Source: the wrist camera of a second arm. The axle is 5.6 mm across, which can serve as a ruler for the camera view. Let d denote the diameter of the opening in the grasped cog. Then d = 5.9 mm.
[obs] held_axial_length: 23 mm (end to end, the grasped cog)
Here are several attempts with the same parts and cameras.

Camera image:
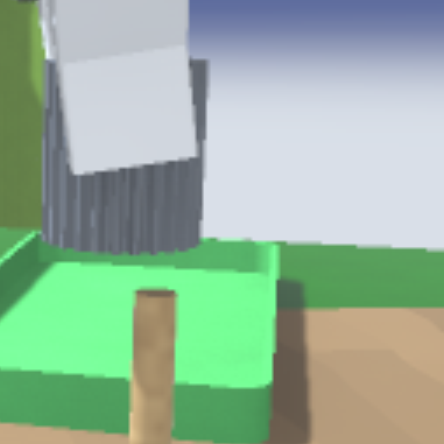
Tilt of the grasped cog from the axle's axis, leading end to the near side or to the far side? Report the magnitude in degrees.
0 degrees
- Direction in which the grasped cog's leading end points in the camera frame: [0.00, 0.98, 0.19]

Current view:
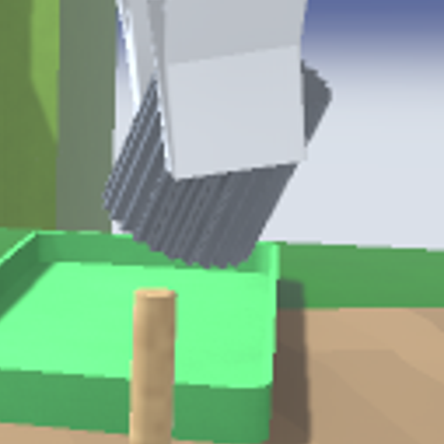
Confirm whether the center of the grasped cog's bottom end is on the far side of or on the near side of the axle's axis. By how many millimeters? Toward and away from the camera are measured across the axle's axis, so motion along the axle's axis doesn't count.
1.8 mm to the far side
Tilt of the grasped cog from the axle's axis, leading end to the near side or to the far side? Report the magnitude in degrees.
20 degrees to the far side
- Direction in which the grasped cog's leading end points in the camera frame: [-0.25, 0.79, 0.55]

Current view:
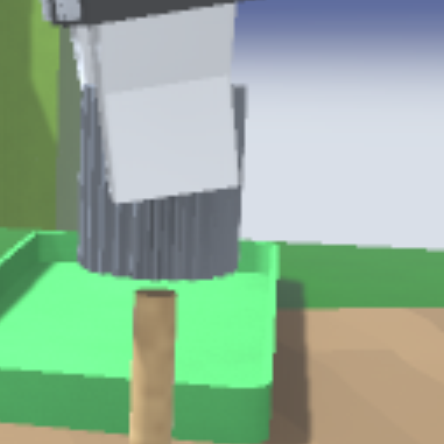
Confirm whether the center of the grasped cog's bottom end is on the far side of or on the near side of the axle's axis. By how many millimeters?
0.0 mm
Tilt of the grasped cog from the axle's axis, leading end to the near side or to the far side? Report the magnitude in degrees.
0 degrees
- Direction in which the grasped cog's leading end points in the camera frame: [0.00, 0.98, 0.19]

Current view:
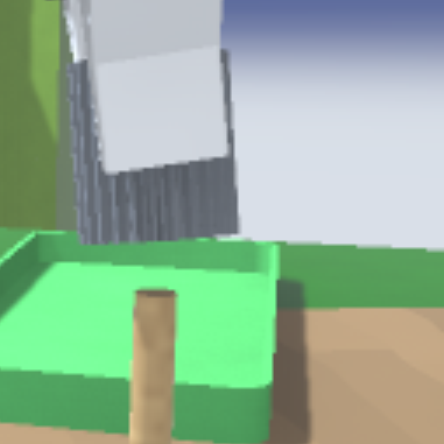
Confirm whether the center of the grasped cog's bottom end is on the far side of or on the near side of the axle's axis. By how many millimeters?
0.0 mm
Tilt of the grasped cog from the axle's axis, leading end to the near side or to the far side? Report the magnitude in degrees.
8 degrees to the near side
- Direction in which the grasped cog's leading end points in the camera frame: [0.07, 1.00, 0.04]

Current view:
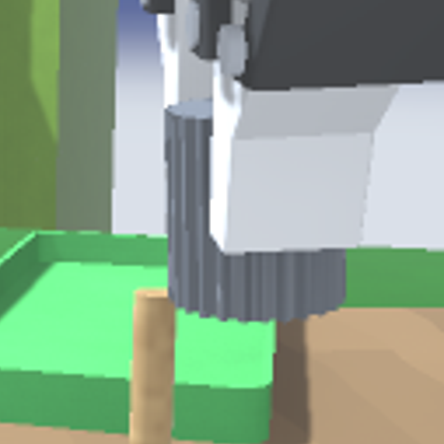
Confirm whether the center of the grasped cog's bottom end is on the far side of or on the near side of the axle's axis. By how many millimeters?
9.6 mm to the near side
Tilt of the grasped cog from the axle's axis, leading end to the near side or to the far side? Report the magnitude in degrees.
4 degrees to the far side
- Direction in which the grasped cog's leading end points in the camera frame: [0.08, 0.97, 0.25]

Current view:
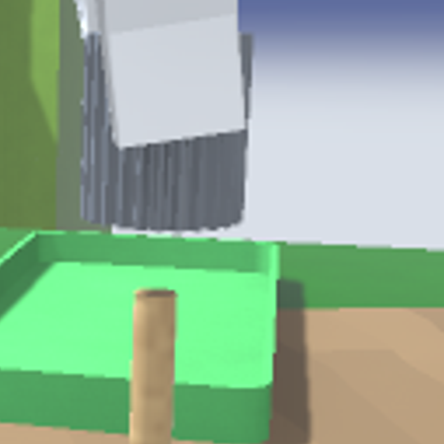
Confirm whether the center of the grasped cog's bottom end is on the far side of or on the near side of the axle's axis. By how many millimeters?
1.3 mm to the near side
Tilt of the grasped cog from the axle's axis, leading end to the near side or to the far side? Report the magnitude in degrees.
1 degree to the far side
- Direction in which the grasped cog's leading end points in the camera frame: [0.00, 0.98, 0.21]

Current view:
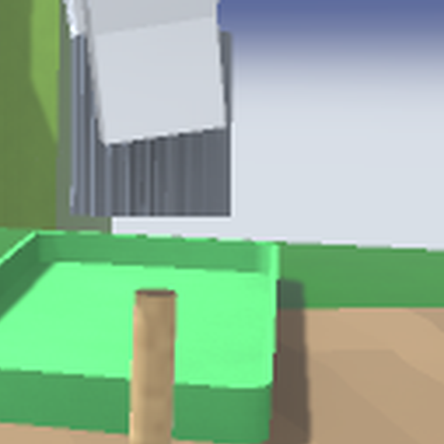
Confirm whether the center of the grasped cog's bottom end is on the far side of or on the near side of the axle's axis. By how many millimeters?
1.9 mm to the far side
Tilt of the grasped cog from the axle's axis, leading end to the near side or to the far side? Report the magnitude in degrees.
8 degrees to the near side
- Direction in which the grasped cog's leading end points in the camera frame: [0.00, 1.00, 0.04]
